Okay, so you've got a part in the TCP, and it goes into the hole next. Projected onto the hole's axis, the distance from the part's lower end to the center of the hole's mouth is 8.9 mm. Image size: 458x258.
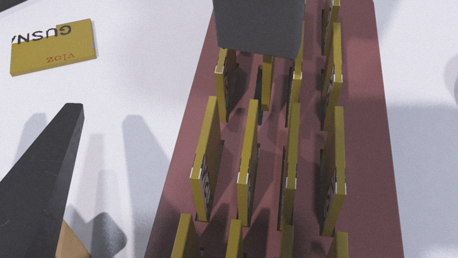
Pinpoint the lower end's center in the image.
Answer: [269, 80]

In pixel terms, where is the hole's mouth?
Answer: [260, 93]

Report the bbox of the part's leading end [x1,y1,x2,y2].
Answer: [261, 52, 276, 111]

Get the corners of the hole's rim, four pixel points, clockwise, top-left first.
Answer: [258, 64], [269, 65], [262, 125], [249, 124]

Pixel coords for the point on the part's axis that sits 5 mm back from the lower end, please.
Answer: [269, 67]

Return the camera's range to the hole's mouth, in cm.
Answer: 12.9 cm

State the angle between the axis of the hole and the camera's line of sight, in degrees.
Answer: 43 deg

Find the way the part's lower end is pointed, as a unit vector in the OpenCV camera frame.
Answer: [0.04, 0.62, 0.79]

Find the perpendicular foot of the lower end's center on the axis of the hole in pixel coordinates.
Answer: [261, 72]

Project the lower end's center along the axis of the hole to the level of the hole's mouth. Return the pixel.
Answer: [268, 100]

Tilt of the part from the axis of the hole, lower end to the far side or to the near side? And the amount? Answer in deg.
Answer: 0 deg

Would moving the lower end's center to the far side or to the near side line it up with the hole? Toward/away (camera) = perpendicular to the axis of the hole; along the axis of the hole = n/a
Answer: Far side

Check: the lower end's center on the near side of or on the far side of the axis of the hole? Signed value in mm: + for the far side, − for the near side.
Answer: -3.1
